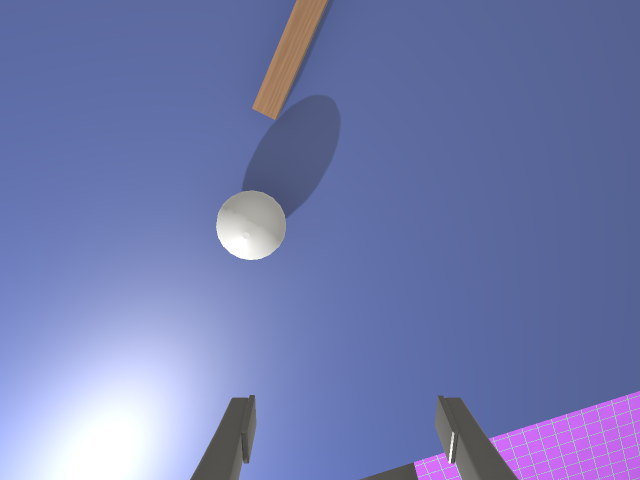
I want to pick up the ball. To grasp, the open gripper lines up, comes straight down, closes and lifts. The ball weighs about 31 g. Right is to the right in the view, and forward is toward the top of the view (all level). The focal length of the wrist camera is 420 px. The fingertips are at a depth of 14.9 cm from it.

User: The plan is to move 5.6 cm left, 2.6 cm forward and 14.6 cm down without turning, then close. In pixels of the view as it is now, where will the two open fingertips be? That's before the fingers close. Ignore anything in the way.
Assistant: (201, 226) and (297, 226)

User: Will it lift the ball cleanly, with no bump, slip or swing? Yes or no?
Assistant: Yes
